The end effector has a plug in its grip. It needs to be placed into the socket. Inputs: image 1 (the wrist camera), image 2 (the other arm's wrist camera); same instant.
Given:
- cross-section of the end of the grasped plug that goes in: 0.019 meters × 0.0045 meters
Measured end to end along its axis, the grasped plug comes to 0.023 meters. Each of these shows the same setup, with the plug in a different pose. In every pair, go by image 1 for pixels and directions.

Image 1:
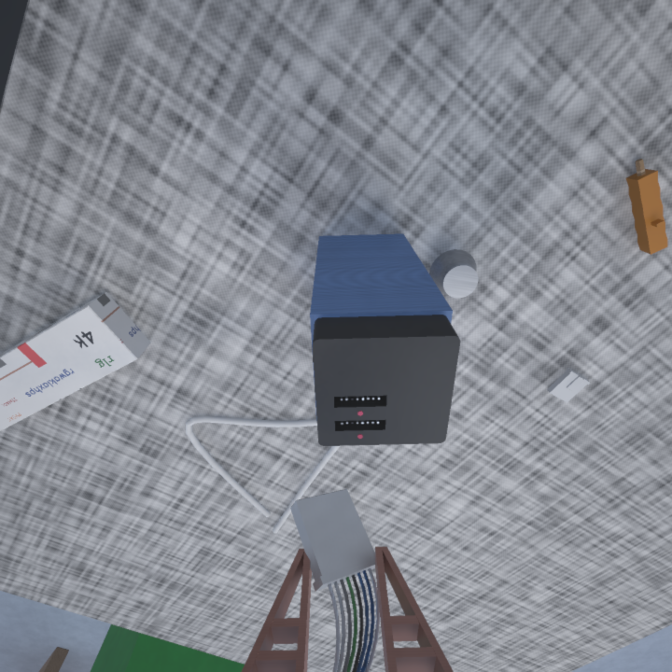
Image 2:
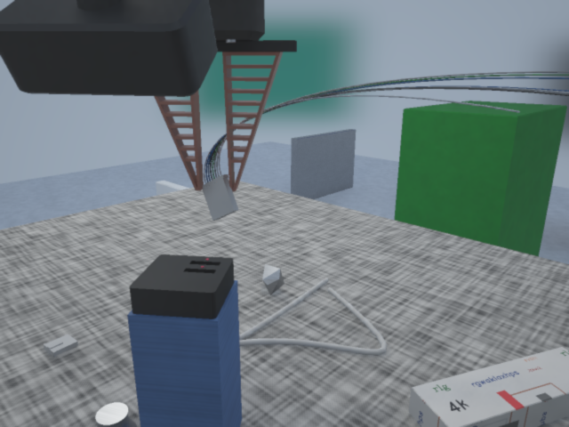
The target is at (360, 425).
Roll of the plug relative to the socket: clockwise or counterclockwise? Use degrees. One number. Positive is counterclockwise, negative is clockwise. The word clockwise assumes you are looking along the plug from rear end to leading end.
-25.0
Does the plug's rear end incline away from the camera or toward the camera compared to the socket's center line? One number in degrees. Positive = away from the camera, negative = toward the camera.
20.3
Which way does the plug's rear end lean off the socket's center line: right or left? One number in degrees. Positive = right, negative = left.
22.1
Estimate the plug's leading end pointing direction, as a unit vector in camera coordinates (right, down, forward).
[-0.39, -0.69, 0.61]
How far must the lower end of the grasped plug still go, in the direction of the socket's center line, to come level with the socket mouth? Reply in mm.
32.8 mm

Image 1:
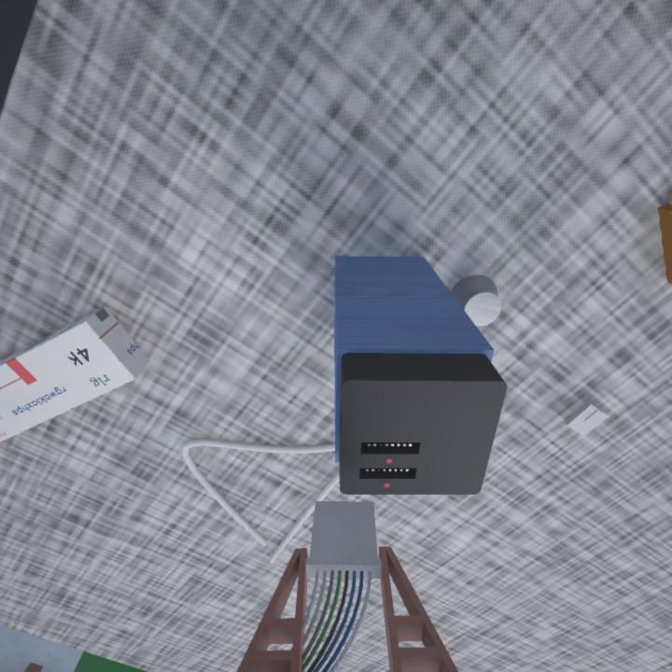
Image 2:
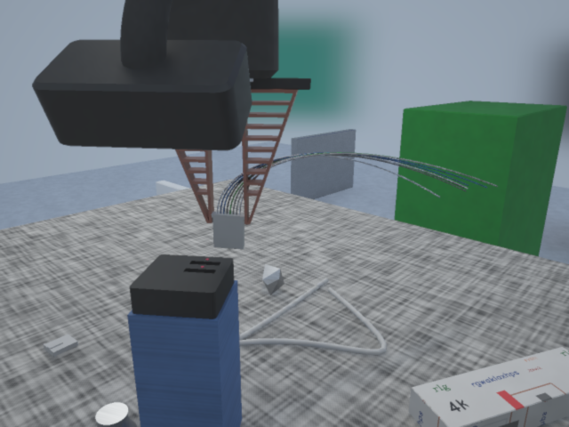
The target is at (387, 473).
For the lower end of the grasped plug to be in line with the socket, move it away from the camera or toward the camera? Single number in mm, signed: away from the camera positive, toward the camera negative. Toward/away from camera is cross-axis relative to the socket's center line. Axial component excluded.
-1.9
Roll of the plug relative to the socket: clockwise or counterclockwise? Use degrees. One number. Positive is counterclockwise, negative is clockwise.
2.1
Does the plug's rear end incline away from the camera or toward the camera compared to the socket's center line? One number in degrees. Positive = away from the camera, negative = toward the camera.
-5.8
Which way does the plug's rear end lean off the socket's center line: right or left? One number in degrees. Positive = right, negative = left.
-1.8
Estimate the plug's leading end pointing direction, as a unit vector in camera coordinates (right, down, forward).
[0.03, -0.37, 0.93]
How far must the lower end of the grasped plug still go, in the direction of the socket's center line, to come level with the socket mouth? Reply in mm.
10.4 mm

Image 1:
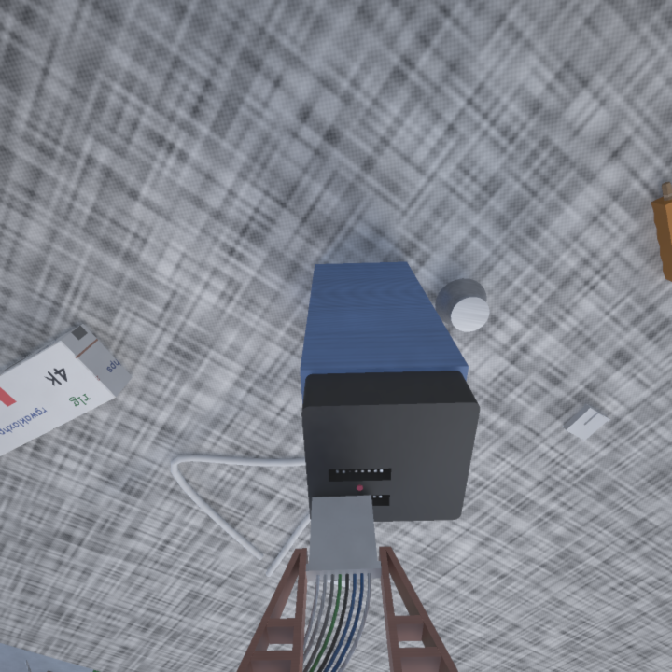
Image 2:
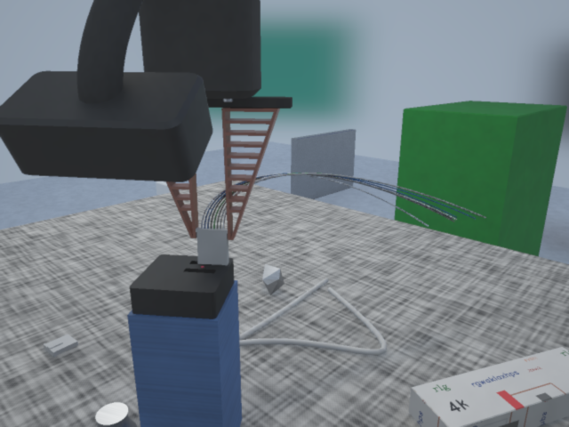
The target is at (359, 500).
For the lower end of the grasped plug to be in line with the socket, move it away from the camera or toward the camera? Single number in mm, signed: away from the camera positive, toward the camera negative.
1.1
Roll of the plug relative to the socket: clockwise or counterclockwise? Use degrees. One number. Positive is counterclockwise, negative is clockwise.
1.6
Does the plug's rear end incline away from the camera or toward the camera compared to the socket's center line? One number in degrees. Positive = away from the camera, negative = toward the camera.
4.3
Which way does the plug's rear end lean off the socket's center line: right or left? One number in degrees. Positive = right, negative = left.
-0.2
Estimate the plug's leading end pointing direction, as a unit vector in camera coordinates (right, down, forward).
[-0.01, -0.52, 0.85]
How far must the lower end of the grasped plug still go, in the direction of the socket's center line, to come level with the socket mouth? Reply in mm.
0.3 mm

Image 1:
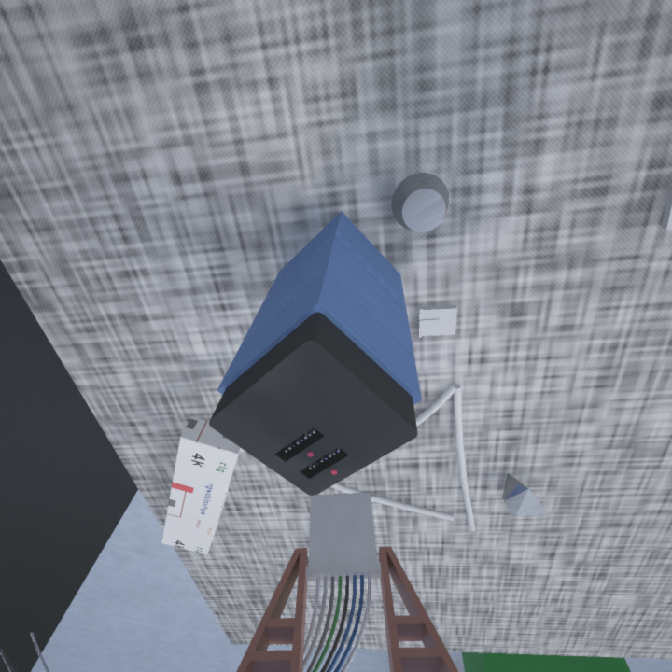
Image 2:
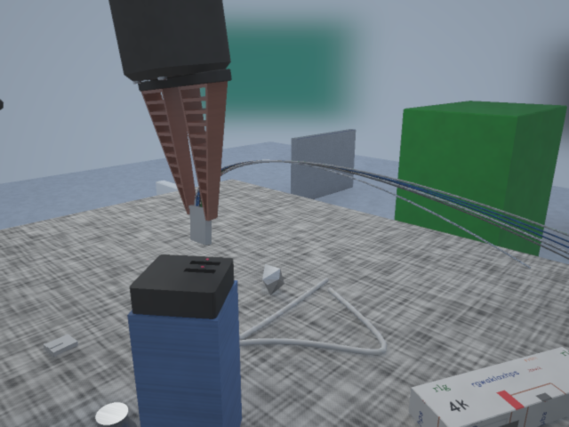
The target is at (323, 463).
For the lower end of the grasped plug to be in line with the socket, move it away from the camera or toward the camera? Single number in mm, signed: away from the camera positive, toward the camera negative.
-0.7
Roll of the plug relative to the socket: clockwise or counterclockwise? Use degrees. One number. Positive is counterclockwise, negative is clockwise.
-42.3
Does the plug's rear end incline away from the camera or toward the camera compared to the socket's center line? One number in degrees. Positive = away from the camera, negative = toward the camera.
5.9
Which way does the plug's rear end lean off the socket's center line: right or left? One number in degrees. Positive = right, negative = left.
6.5
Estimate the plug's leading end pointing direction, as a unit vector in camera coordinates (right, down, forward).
[-0.03, -0.61, 0.79]
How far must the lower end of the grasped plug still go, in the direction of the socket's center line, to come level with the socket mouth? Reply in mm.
11.9 mm

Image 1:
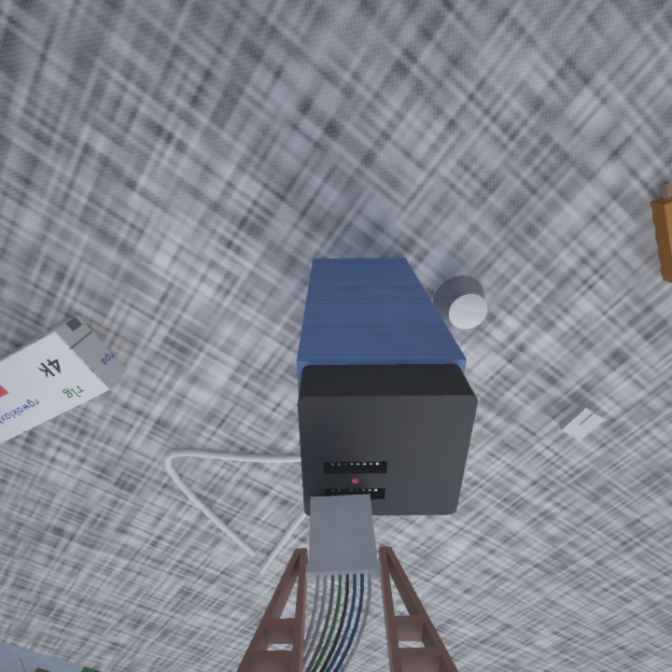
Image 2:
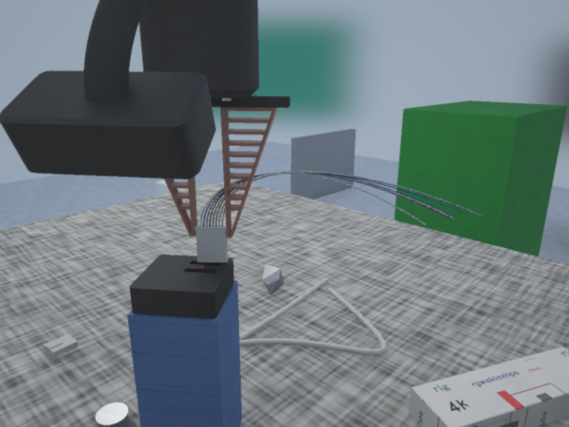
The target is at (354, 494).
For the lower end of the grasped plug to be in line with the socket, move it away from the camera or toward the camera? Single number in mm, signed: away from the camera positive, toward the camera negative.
-1.5
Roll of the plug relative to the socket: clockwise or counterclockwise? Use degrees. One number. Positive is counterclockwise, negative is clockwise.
1.9
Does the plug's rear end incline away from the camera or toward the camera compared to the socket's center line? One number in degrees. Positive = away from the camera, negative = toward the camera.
6.0
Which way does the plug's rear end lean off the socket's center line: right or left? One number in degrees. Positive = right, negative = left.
1.0
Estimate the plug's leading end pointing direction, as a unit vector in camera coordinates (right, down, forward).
[-0.03, -0.55, 0.84]
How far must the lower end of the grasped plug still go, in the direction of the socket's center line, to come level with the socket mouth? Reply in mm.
0.5 mm
